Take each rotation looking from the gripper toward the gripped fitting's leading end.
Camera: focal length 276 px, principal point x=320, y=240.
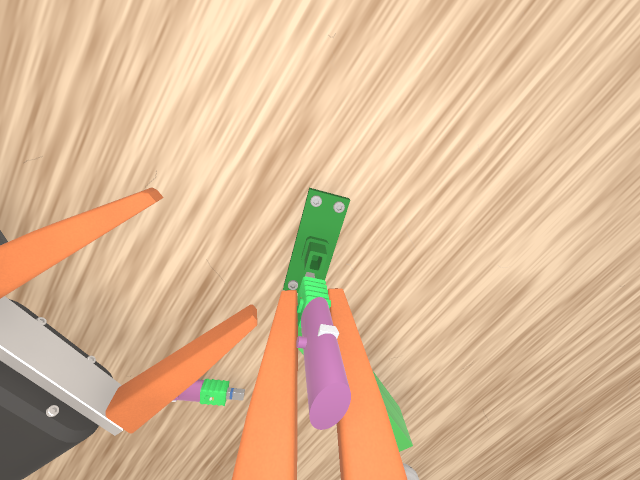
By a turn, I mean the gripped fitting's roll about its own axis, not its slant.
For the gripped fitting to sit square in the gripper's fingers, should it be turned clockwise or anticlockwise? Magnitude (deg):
18° anticlockwise
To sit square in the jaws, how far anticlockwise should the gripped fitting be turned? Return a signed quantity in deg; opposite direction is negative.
18
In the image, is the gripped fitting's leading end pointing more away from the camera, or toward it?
away
